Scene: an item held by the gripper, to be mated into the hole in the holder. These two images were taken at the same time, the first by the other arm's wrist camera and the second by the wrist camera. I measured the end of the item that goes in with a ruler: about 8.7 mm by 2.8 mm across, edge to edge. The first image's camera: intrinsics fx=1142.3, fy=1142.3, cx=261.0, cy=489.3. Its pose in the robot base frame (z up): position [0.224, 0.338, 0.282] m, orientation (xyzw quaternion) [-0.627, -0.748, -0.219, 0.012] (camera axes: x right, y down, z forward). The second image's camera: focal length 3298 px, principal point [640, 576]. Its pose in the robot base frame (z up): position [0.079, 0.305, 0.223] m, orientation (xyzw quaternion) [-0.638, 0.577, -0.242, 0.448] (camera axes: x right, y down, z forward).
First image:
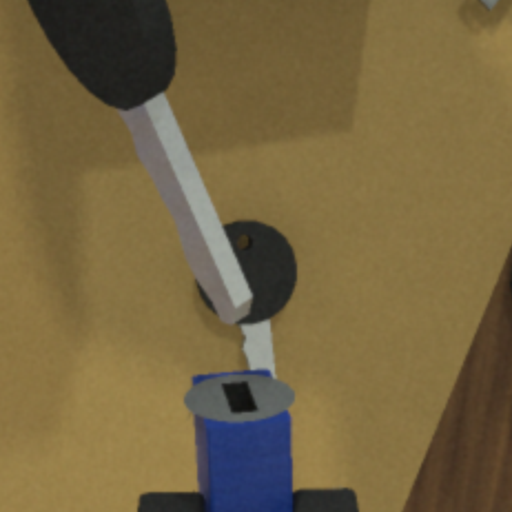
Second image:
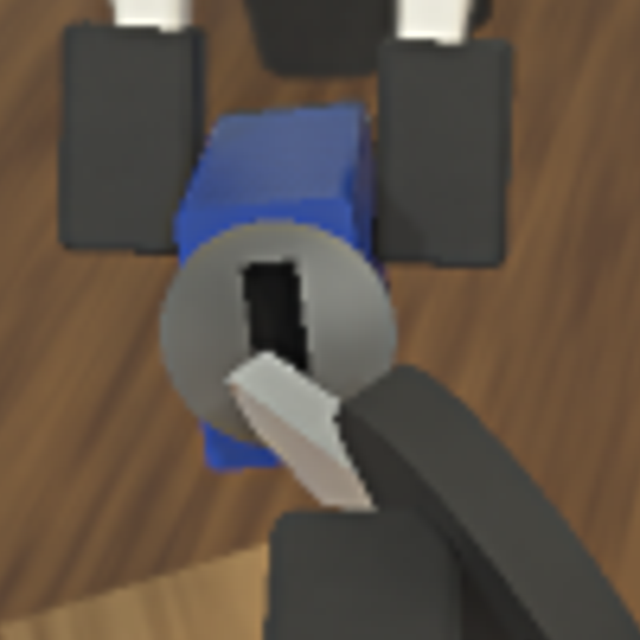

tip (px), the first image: [235, 317]
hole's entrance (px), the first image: [239, 397]
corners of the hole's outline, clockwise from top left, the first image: [221, 384], [247, 381], [258, 411], [231, 414]
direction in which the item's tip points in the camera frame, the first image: [0.37, 0.77, 0.51]
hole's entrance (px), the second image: [278, 335]
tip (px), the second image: [270, 410]
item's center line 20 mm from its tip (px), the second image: [378, 493]
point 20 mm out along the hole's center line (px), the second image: [256, 425]
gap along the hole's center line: 10.4 mm
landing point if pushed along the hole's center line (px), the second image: [280, 364]
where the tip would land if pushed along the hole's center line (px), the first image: [238, 391]

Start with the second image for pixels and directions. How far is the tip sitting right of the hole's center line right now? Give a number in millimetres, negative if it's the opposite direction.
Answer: 0.5

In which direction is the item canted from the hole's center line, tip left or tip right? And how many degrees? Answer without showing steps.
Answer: 19° left

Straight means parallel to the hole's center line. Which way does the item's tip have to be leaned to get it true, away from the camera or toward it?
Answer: Toward

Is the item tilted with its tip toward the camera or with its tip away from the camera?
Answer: It's tilted 7° with its tip away from the camera.

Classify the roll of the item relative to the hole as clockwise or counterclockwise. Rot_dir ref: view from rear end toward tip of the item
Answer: counterclockwise

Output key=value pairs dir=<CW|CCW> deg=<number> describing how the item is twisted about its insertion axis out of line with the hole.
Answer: dir=CCW deg=25

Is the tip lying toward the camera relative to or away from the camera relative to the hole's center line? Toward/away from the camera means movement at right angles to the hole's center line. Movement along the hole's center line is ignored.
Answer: away

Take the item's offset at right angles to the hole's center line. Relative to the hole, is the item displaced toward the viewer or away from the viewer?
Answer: Away from the viewer
